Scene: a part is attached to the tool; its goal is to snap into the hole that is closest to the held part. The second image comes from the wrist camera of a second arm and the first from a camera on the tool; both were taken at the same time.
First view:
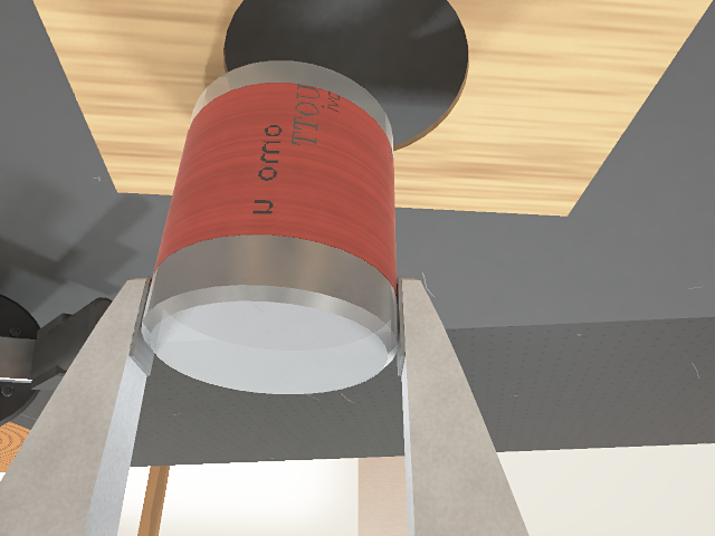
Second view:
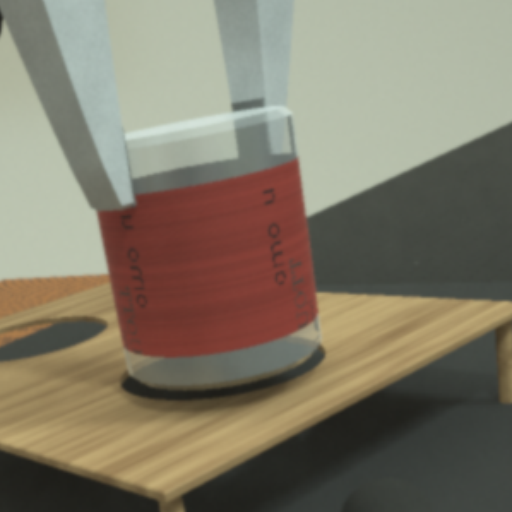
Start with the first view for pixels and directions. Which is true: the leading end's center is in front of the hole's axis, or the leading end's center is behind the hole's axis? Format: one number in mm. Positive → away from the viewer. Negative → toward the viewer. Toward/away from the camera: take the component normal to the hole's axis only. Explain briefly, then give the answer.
The first view: leading end at [294, 138], hole at [346, 75]
The second view: leading end at [224, 358], hole at [220, 364]
Let g be the gap along the axis, d the offset away from the first view's camera, and s the offset to the right in the first view
s ≈ -12.6 mm
In the first view it looks 15.8 mm out along the axis: 0.64 g + 0.77 d + 0.05 s = 15.8
In the second view it looks 1.5 mm out along the axis: 0.96 g - 0.21 d + 0.19 s = 1.5
Solving: g = 7.4 mm, d = 15.2 mm
=> +15.2
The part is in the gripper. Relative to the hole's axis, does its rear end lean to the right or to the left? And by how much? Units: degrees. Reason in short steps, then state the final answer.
Leading end at [294, 138]
50 mm back along its center line: [276, 307]
If it were straight, that would be at [280, 307]
The difference has a component of 4.0 px to the left
At about 4.67 px/mm, that's 4.0 / 4.67 = 0.9 mm
Its rear end leans asin(0.9 / 50) = 1° that way, so its leading end points to the right
=> 1 degree left
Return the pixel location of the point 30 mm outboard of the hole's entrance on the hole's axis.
[345, 167]
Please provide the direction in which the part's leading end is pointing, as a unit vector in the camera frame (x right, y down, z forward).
[0.02, -0.85, 0.52]
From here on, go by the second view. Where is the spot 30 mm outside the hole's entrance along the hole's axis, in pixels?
[205, 263]
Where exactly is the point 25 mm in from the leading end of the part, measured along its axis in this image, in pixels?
[209, 267]
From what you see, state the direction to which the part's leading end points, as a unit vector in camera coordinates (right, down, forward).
[0.19, 0.94, 0.30]
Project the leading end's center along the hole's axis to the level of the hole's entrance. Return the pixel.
[228, 384]
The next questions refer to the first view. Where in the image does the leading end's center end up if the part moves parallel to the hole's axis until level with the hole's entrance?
[295, 118]
